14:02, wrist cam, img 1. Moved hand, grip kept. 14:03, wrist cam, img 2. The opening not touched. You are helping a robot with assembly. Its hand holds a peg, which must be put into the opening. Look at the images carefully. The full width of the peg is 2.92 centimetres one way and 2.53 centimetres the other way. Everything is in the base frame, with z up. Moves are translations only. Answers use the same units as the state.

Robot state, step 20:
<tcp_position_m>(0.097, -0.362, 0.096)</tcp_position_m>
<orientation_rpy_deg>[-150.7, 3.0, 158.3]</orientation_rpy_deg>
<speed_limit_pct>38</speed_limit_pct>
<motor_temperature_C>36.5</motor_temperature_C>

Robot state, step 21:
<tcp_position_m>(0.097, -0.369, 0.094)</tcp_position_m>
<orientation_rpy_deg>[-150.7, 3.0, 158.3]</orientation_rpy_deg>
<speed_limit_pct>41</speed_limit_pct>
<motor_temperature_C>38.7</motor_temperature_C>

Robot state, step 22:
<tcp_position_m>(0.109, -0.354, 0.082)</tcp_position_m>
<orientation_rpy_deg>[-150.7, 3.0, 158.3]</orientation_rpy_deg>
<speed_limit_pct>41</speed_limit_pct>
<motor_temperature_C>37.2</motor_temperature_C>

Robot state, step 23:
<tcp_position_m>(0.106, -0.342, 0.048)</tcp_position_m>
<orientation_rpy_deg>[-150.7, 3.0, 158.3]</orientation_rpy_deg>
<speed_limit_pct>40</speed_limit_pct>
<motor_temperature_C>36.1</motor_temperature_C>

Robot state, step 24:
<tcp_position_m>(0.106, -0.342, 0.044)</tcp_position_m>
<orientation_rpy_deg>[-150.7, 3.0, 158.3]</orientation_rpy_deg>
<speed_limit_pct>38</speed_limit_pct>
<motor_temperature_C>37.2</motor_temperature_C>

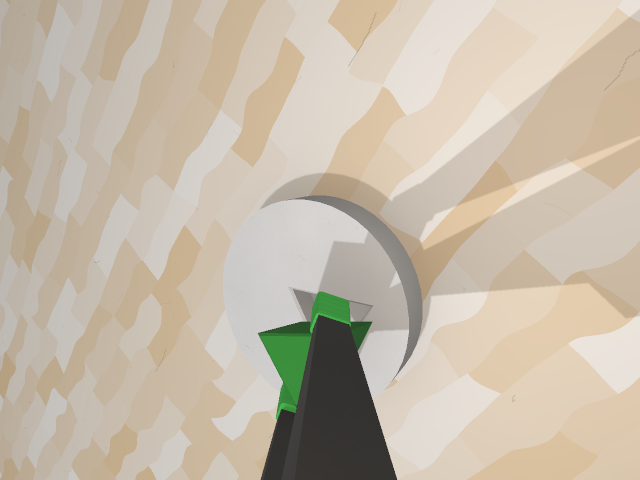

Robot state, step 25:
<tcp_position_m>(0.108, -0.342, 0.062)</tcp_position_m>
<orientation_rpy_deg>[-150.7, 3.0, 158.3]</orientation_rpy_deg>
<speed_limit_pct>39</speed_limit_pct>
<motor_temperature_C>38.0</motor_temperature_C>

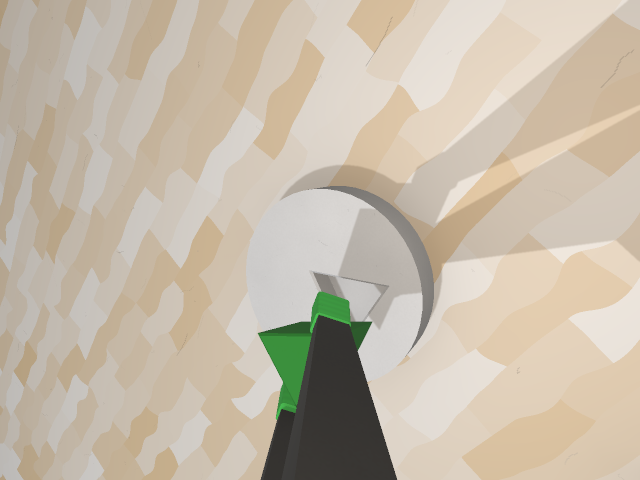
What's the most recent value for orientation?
[-150.7, 3.0, 158.3]

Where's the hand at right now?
(0.108, -0.342, 0.062)

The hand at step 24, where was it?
(0.106, -0.342, 0.044)
